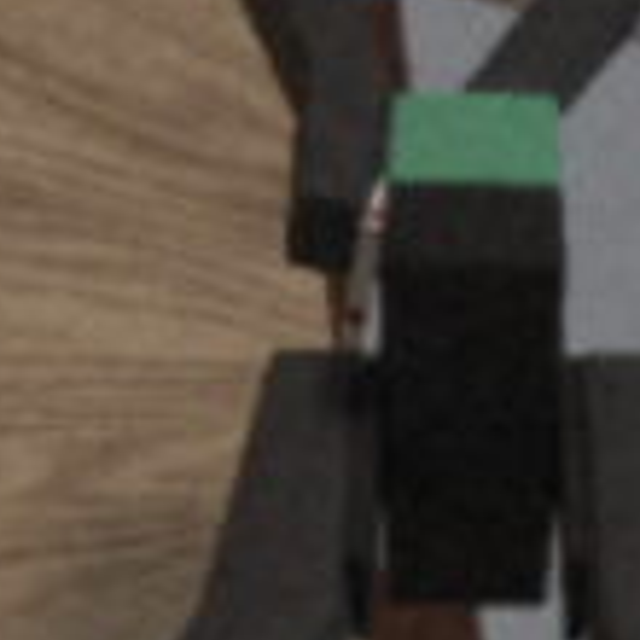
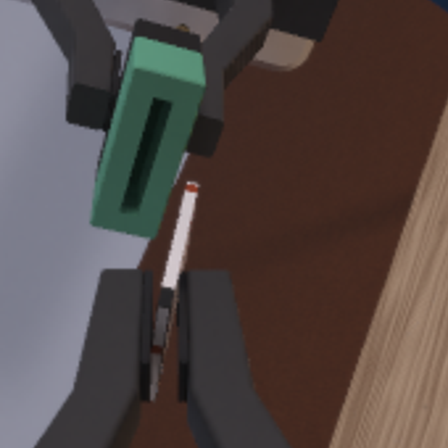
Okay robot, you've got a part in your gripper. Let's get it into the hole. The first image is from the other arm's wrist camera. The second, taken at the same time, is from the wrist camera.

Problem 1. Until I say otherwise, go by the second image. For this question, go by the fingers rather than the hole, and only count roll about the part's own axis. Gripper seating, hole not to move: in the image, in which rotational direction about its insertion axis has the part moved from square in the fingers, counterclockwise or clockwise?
Clockwise
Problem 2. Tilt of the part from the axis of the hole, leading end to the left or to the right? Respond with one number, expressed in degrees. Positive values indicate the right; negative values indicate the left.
10
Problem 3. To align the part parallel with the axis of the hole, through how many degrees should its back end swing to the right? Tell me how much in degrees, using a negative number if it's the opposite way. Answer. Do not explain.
10
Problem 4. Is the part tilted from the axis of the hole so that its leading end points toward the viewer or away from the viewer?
toward
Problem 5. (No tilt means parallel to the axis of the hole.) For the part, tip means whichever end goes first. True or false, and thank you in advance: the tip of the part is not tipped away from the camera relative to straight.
True
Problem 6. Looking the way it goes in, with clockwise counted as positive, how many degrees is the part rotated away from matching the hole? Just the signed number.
-9
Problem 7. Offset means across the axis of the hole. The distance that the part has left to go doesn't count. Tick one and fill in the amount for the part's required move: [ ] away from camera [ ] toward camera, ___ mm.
Toward camera, 14 mm
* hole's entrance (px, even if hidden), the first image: (471, 269)
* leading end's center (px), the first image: (353, 336)
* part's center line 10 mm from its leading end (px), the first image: (374, 287)
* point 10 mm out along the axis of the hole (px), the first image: (472, 207)
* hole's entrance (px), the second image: (144, 159)
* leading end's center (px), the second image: (185, 231)
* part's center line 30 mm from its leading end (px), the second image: (158, 347)
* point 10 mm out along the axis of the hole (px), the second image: (144, 188)
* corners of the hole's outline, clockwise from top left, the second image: (153, 97), (173, 102), (137, 216), (119, 212)
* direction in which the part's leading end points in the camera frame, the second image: [0.15, -0.65, 0.75]
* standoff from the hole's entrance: 4 mm
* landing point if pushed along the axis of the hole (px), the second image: (184, 218)
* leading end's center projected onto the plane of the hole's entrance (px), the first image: (350, 364)
